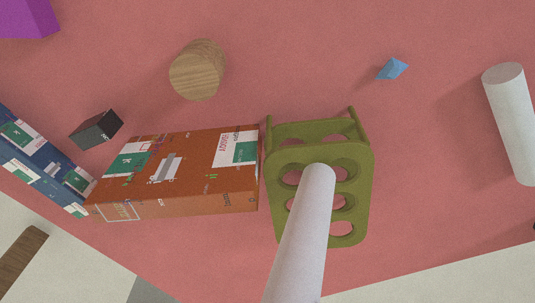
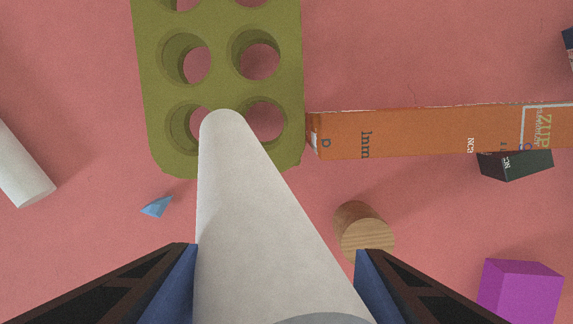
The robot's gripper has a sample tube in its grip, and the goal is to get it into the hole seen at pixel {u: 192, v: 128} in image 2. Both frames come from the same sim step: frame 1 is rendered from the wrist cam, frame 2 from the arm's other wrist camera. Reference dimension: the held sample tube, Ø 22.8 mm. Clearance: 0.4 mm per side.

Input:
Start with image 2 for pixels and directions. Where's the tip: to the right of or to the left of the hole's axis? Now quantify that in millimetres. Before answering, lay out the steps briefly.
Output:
Tip at [224, 132], hole at [192, 128]
Gap along the axis ≈ 4.5 mm
Pushed straight in, it lands at [226, 131]
Its miss has a component of 33.7 px to the right
Scale that way ≈ 2.06 px/mm
Offset = 33.7 / 2.06 = 16.4 mm
So: 16.4 mm right
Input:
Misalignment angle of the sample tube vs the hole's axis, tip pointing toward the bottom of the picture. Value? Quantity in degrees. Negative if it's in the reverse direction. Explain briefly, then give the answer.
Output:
Tip at [224, 132]
50 mm back along its center line: [234, 169]
If it were straight, that would be at [193, 144]
The difference has a component of 26.2 px toward the bottom of the picture
At about 3.13 px/mm, that's 26.2 / 3.13 = 8.4 mm
Its back end leans asin(8.4 / 50) = 10° that way, so its tip points toward the top of the picture
So: -10
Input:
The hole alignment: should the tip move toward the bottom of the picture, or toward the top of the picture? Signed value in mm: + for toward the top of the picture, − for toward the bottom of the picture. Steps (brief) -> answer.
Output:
Tip at [224, 132], hole at [192, 128]
Gap along the axis ≈ 4.5 mm
Pushed straight in, it lands at [226, 131]
Its miss has a component of 3.4 px toward the bottom of the picture
Scale that way ≈ 2.06 px/mm
Offset = 3.4 / 2.06 = 1.7 mm
So: +1.7
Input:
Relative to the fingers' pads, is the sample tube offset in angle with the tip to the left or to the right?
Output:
left
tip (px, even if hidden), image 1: [319, 176]
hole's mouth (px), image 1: [341, 172]
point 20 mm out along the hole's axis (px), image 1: [347, 193]
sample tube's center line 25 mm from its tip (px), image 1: [314, 197]
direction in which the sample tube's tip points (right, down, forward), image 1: [0.27, -0.45, 0.85]
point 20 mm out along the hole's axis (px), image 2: [178, 131]
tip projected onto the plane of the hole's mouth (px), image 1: [318, 172]
